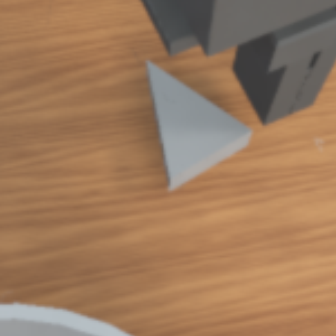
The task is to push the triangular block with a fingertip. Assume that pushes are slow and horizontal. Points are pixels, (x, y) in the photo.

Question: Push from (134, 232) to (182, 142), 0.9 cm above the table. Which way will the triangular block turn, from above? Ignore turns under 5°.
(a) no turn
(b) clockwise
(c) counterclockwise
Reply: c
